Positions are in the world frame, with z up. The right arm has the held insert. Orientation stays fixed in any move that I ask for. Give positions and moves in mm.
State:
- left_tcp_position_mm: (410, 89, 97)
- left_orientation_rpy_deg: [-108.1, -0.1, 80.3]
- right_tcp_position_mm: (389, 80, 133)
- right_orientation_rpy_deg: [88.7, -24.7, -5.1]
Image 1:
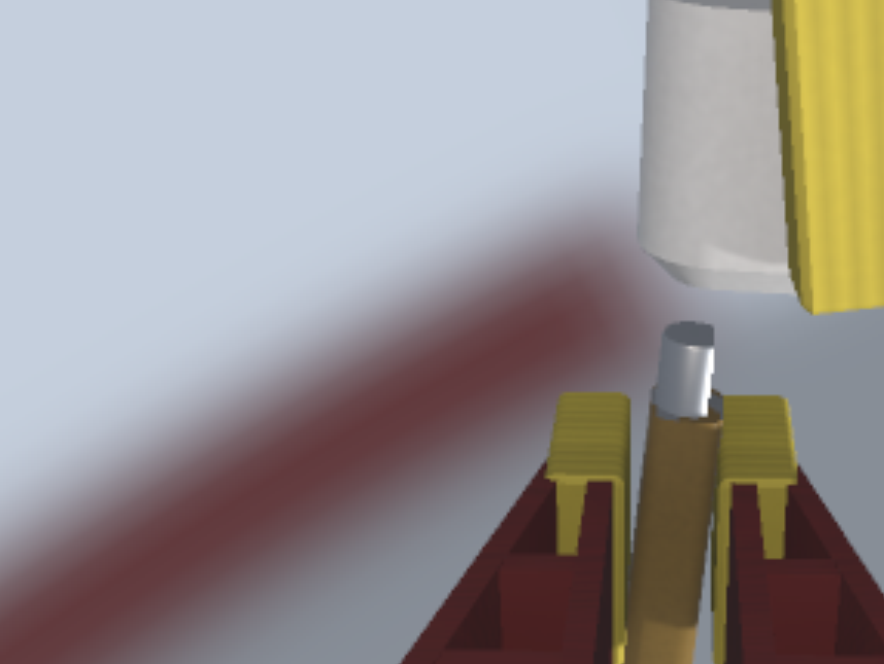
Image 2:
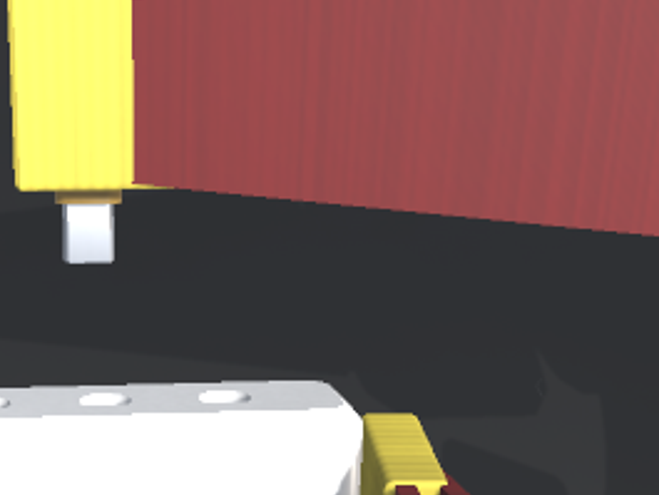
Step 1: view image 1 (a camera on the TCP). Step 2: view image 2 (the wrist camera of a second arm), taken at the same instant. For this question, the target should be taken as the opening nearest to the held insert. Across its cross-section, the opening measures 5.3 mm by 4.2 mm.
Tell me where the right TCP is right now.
(389, 80, 133)
